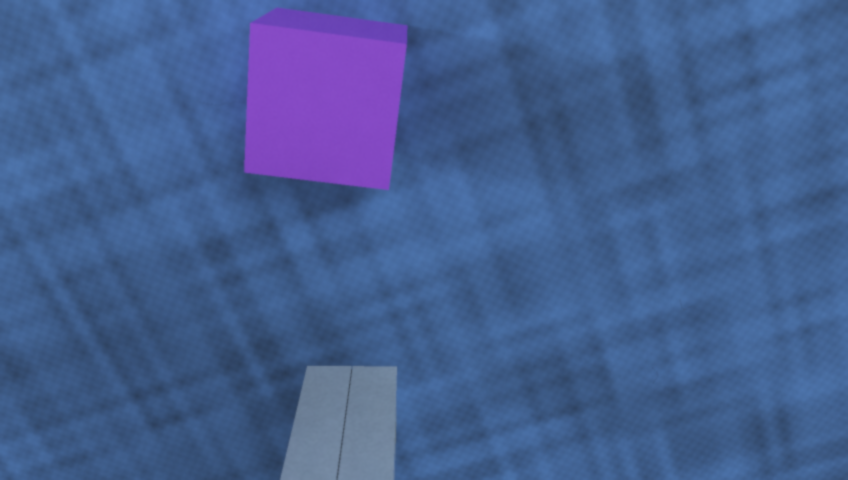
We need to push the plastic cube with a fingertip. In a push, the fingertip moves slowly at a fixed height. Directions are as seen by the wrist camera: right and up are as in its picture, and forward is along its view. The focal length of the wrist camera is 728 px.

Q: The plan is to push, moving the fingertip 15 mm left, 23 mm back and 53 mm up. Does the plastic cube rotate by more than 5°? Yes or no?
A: Yes

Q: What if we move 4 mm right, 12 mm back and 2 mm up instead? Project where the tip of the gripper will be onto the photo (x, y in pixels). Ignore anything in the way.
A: [367, 387]
